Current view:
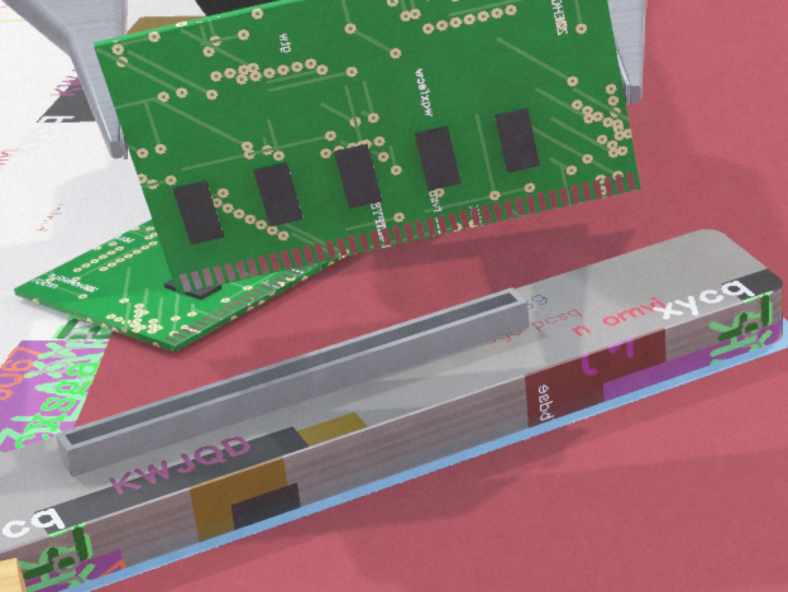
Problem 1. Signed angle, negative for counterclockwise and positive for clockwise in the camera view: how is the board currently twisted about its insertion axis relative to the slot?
20.6°
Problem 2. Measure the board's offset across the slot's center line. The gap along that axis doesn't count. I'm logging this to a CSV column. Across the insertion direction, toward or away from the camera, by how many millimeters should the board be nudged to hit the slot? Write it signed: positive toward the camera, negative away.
8.0
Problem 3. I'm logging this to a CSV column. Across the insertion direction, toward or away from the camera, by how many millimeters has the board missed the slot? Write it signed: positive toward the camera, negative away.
-8.0
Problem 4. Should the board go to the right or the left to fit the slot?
It should go to the left.
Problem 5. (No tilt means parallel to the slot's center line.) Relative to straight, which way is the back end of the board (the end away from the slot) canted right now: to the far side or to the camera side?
Camera side
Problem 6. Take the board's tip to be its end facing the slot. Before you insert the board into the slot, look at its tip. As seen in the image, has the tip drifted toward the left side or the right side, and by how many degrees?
The right side, 7.4 degrees
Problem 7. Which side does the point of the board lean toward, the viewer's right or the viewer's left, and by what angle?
The viewer's right, 7.4°
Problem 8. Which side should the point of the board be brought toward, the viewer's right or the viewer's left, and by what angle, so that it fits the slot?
The viewer's left, 7.4°
